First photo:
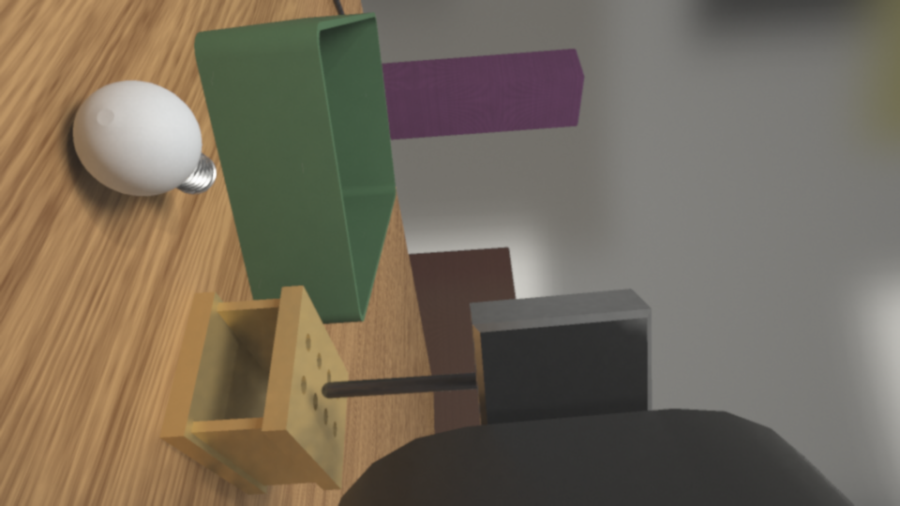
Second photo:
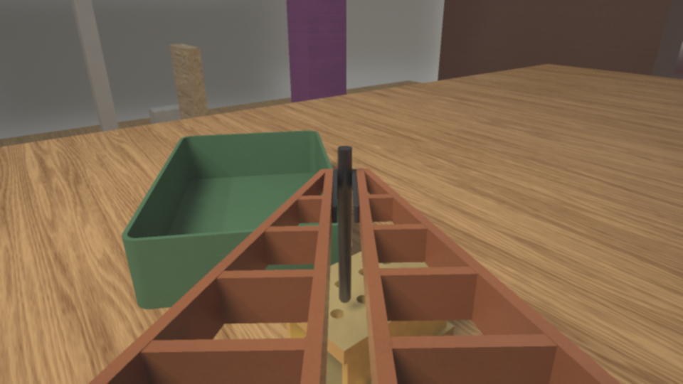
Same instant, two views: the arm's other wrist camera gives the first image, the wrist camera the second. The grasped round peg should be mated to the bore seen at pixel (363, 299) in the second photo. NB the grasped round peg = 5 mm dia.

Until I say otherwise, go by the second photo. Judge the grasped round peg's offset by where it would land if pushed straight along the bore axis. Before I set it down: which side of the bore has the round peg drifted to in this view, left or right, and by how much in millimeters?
Left, 7.4 millimeters
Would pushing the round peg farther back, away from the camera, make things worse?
No
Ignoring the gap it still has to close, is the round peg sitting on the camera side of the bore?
Yes
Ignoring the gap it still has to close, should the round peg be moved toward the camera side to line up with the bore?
No
